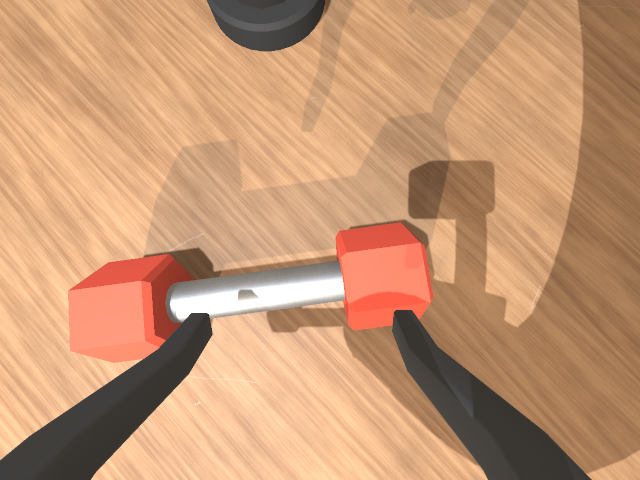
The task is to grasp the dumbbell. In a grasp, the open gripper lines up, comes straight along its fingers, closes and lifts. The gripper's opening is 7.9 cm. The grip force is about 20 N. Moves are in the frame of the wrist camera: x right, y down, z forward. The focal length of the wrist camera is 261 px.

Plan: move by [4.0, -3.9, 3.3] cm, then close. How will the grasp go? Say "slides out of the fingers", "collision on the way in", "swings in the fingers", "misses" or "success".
slides out of the fingers

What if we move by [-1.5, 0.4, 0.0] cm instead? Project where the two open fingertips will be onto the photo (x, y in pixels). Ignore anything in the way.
[176, 333] and [358, 331]

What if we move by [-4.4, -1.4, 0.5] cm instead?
[119, 290] and [292, 287]

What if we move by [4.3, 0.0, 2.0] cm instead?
[310, 312] and [465, 309]

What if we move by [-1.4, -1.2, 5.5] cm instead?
[224, 277] and [346, 276]

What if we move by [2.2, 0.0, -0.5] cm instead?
[259, 328] and [450, 325]

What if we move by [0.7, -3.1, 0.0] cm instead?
[227, 253] and [409, 250]

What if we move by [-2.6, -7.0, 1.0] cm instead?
[164, 170] and [330, 166]
